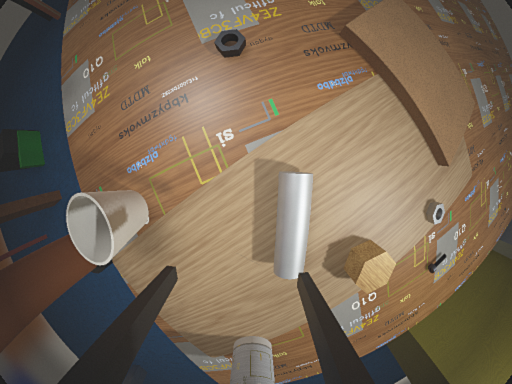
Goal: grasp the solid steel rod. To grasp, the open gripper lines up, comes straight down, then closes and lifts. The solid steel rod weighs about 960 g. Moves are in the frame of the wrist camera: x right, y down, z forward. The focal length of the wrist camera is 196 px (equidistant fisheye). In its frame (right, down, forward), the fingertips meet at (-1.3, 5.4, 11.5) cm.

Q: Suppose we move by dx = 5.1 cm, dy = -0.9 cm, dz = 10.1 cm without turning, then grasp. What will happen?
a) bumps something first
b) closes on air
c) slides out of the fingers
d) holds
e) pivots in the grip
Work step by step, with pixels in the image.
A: Open fingertips: (254, 231) and (322, 232)
Their height above the table: 1.6 cm
Way in: clear.
The fingers overlap it by 2.1 cm from their tips.
Width at the pads: 3.6 cm
Once gripped, the pads press on it head-on.
Weight: about 960 g
Center of mass: (292, 225), 0.9 cm horizontally from the middle of where it's gripped
The pads can hold that.
Answer: d

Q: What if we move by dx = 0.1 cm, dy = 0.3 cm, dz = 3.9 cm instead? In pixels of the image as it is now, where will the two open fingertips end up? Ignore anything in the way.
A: (194, 258) and (288, 262)

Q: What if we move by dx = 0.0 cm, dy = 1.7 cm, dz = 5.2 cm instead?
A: (199, 268) and (285, 271)

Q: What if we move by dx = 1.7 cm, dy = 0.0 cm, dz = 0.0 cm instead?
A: (201, 274) and (322, 276)

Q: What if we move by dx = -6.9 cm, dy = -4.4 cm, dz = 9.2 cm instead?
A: (152, 199) and (216, 202)

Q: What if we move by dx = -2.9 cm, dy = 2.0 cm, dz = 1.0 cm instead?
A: (151, 286) and (253, 297)

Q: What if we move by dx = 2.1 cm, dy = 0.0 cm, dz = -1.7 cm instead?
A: (199, 287) and (337, 287)

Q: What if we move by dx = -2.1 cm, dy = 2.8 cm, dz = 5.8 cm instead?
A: (181, 273) and (261, 279)
